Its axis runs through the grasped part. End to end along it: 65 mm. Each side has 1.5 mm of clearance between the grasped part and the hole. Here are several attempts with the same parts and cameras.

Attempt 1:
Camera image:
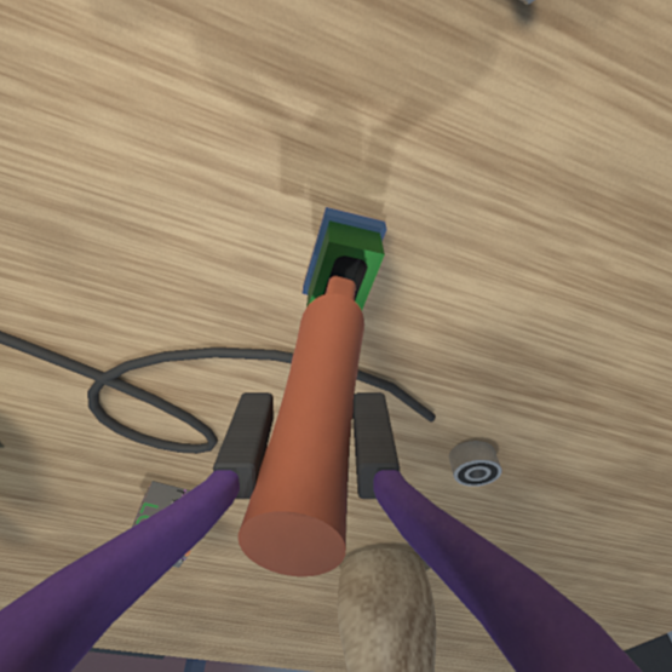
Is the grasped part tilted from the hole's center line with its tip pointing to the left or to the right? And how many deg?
right, 7°

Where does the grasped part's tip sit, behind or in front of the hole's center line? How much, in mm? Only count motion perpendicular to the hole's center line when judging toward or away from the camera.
behind, 1.6 mm

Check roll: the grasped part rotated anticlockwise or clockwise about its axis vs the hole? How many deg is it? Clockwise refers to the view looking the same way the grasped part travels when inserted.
anticlockwise, 2°

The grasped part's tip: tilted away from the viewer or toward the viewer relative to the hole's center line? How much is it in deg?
toward, 1°

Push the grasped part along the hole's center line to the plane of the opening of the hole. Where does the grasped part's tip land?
(336, 291)

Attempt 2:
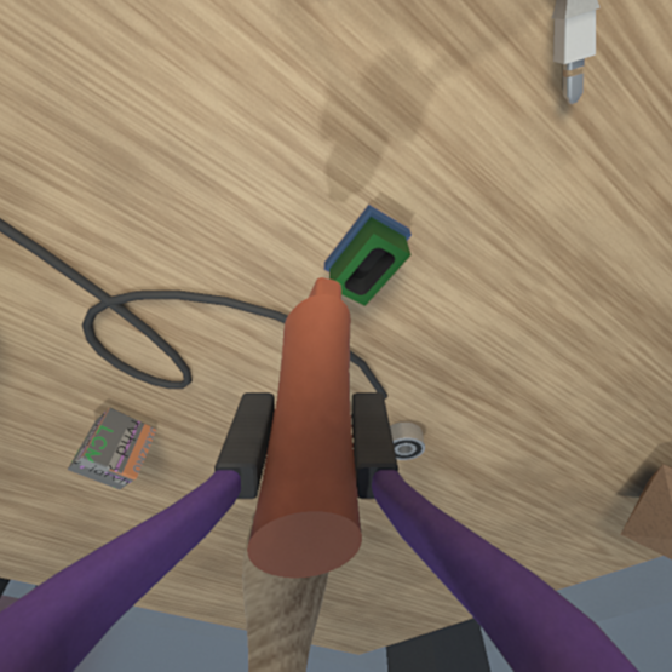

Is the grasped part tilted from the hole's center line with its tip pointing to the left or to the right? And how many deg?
0°

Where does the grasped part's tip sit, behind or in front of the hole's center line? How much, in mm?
in front, 11.7 mm

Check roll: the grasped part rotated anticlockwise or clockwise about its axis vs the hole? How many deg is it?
anticlockwise, 11°

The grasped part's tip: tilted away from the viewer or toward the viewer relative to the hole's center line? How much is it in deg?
away, 2°

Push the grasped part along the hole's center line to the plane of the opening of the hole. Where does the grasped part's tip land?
(321, 250)

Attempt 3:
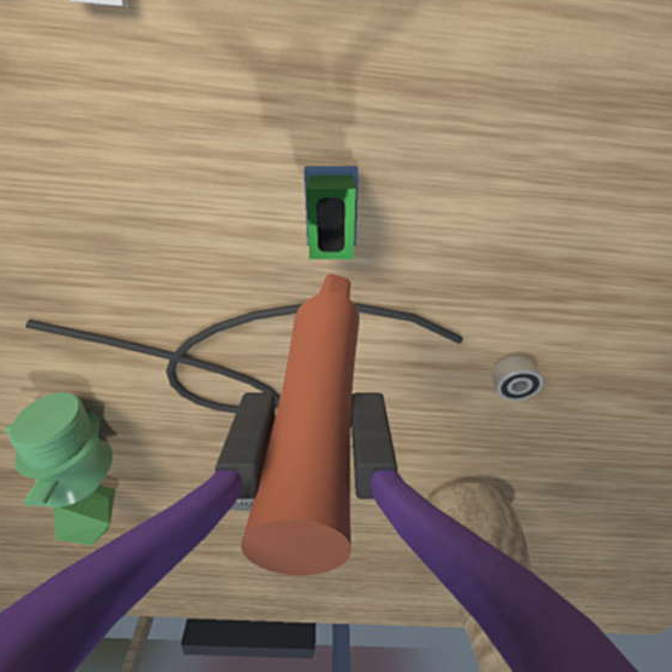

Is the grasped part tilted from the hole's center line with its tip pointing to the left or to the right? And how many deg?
right, 5°

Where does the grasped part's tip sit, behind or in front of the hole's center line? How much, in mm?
behind, 6.6 mm

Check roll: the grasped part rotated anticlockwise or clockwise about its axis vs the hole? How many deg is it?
clockwise, 18°

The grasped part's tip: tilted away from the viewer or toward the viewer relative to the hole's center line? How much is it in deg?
toward, 3°

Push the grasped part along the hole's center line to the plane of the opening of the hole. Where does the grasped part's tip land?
(330, 240)

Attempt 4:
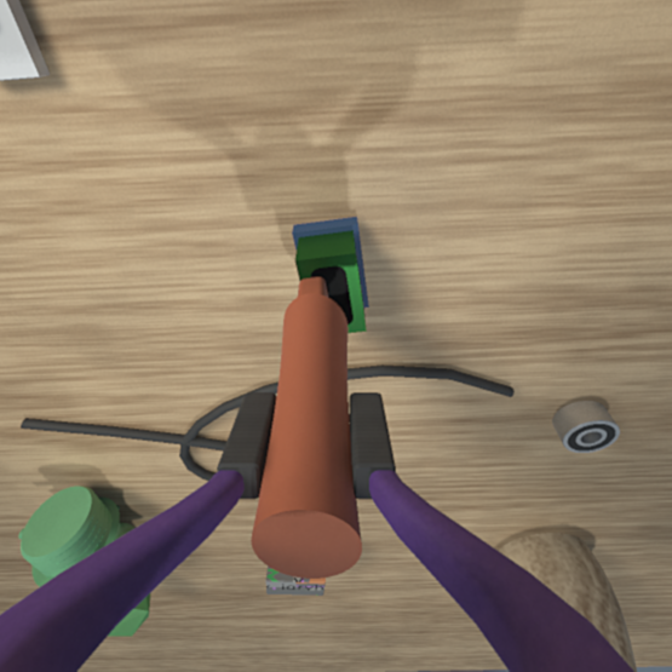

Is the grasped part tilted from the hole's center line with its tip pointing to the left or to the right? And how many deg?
left, 1°

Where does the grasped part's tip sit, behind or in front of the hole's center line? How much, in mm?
behind, 2.3 mm

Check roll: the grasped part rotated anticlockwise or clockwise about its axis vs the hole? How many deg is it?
0°

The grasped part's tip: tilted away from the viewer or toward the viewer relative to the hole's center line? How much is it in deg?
0°

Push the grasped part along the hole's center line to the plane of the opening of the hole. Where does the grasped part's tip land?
(316, 303)

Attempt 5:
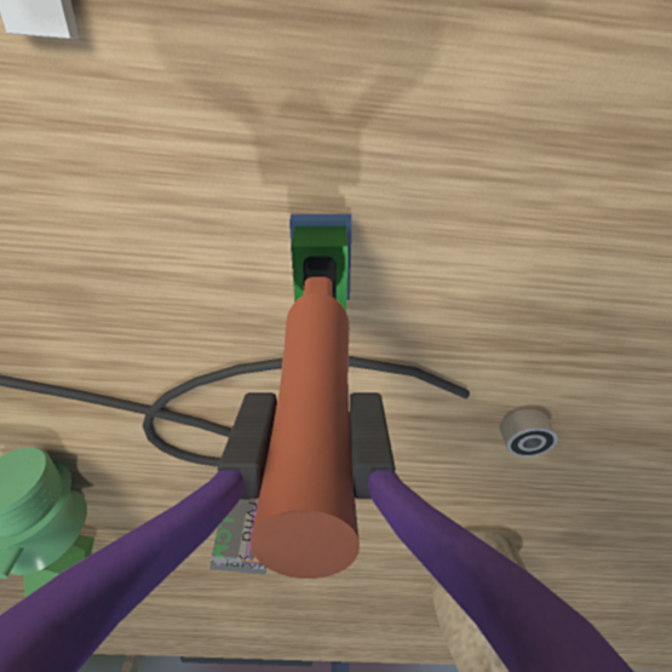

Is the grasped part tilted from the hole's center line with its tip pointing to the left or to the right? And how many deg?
0°

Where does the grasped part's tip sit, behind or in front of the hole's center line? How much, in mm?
0.0 mm

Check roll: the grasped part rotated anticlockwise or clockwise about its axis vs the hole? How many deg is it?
0°

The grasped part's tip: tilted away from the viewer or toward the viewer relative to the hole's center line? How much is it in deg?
0°

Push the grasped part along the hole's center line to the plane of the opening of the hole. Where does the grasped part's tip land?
(320, 286)

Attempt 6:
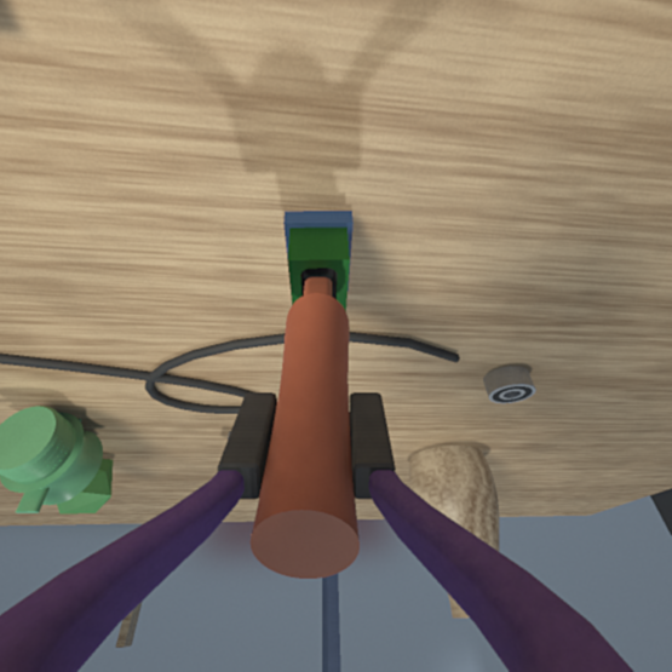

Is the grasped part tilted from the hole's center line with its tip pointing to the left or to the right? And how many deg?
right, 2°

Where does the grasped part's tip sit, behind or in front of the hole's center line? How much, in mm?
behind, 1.9 mm

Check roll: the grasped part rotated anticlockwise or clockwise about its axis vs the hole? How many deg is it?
anticlockwise, 1°

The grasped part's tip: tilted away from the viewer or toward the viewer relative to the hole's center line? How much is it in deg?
away, 14°

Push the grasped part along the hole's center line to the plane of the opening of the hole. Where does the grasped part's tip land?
(319, 296)

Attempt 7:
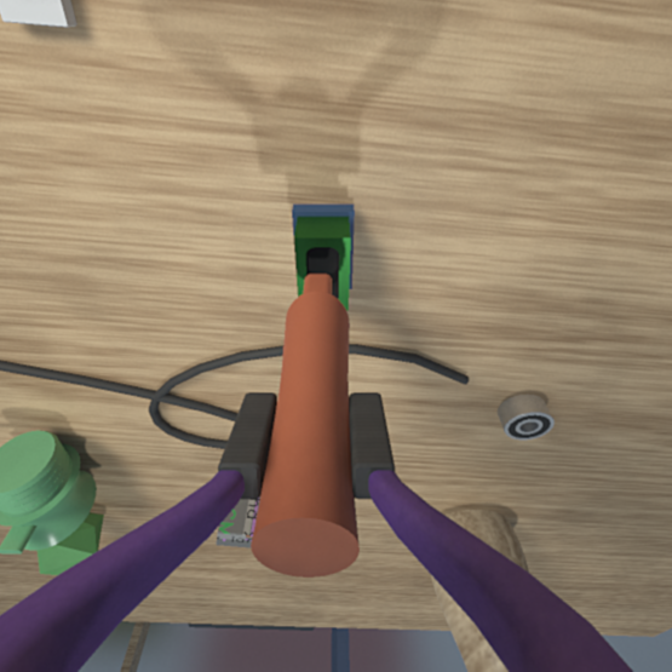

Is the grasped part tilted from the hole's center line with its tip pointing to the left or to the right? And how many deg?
0°

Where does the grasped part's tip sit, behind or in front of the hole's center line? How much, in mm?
behind, 0.2 mm

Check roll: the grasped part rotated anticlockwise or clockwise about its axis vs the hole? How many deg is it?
0°

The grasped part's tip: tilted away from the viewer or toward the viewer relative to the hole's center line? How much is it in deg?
0°

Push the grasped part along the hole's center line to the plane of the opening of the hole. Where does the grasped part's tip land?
(320, 276)

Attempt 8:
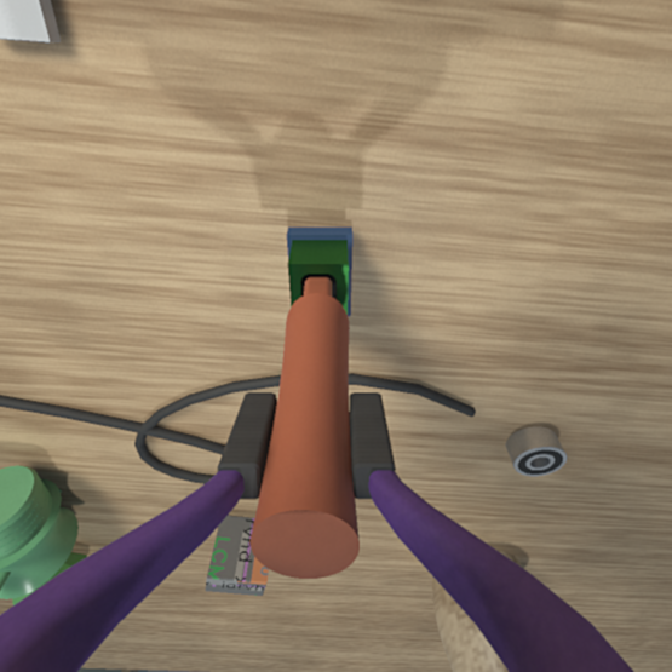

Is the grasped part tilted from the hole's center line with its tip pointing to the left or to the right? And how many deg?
0°

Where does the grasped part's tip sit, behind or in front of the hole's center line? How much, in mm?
in front, 0.5 mm

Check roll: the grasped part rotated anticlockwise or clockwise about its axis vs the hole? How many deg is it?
0°

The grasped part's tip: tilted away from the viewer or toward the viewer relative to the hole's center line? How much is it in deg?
0°

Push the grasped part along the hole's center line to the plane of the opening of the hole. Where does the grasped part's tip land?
(319, 303)
